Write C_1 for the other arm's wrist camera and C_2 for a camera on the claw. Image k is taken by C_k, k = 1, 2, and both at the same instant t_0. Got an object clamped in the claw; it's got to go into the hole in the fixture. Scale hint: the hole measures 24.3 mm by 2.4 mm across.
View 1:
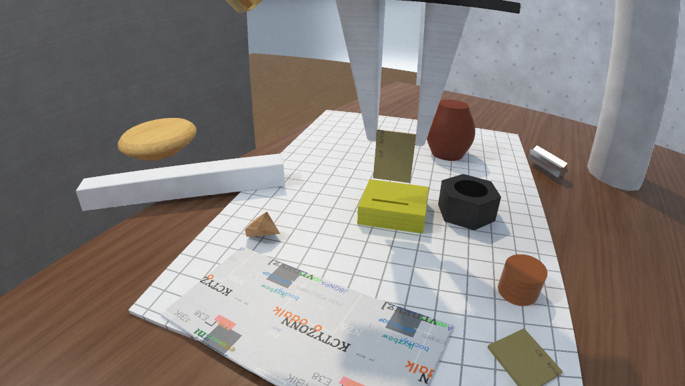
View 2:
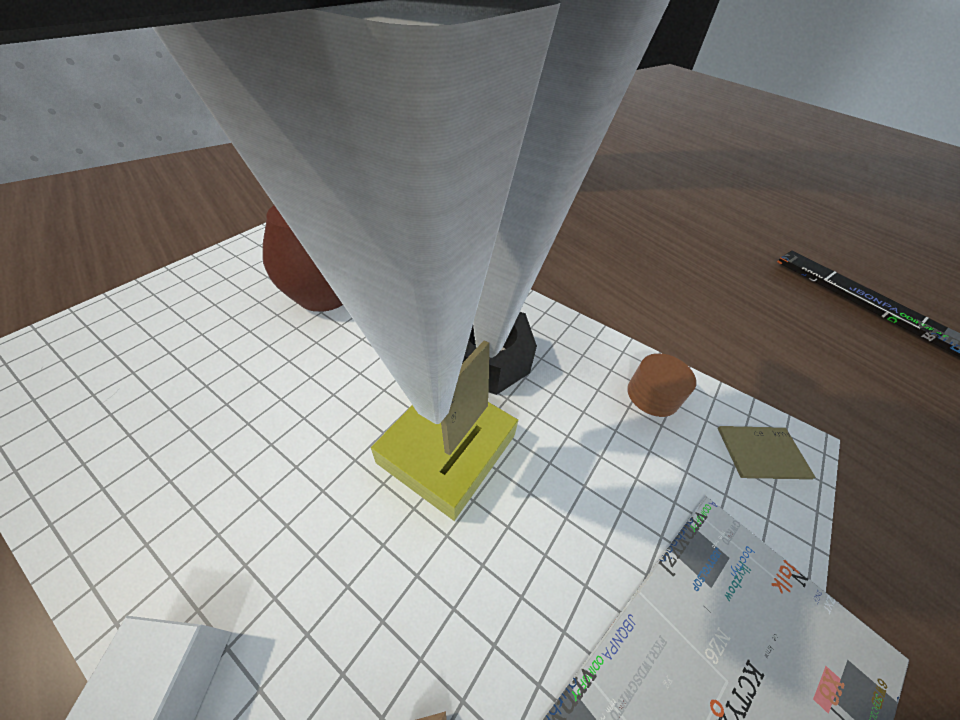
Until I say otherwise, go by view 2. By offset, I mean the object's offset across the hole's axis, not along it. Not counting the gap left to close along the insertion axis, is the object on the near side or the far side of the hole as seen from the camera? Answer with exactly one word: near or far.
near

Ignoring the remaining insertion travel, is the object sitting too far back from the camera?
No.

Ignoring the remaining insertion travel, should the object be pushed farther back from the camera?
Yes.

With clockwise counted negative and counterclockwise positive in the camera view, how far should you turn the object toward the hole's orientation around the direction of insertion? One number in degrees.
-2°

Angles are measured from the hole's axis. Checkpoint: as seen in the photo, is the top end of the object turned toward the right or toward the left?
left

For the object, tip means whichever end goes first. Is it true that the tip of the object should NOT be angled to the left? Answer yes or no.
no

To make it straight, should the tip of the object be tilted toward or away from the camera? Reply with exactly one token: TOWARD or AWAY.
AWAY

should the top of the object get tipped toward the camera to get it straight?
yes

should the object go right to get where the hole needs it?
no

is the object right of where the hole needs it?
yes
